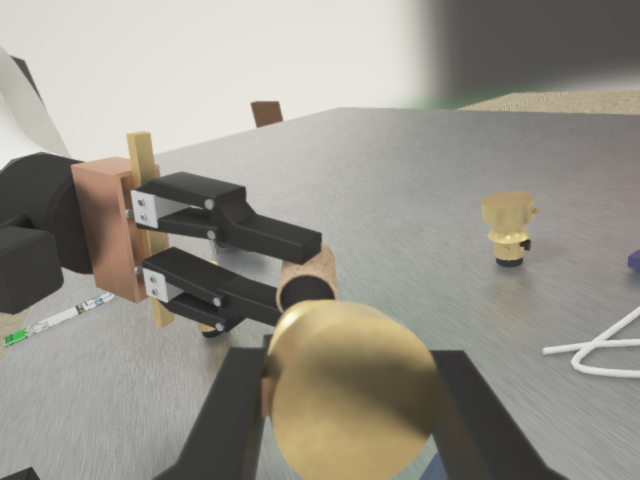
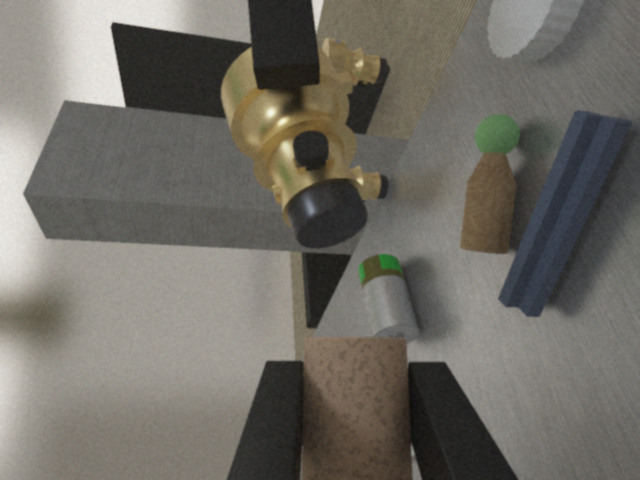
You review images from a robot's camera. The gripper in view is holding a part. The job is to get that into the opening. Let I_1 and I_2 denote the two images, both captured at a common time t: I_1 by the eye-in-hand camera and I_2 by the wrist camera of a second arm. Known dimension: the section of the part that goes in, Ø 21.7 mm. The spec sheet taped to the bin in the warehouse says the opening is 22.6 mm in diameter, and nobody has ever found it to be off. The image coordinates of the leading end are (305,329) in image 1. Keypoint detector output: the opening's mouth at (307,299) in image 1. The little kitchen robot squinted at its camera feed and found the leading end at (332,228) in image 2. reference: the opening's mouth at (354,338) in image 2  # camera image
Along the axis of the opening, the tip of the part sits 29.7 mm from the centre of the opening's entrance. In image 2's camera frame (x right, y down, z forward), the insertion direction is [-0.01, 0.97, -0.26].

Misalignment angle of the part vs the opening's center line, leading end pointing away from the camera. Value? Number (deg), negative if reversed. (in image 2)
-13
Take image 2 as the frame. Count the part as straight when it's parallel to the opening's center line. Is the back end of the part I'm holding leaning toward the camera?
No.
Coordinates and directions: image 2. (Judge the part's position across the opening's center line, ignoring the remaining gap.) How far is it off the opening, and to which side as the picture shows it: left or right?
5.7 mm to the left
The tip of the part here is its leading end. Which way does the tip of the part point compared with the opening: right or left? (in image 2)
Right
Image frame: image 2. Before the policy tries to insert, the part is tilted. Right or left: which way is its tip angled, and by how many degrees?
Right, 19 degrees
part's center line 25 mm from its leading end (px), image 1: (323,353)
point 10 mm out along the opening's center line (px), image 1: (306,312)
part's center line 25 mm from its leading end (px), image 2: (306,162)
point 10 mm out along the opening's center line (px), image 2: (354,299)
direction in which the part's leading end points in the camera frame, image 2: [0.30, 0.83, -0.47]
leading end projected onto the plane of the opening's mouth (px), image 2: (332,338)
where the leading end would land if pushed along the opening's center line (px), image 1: (307,288)
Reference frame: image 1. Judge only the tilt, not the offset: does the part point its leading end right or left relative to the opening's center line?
left
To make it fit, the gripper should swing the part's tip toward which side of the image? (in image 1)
Right
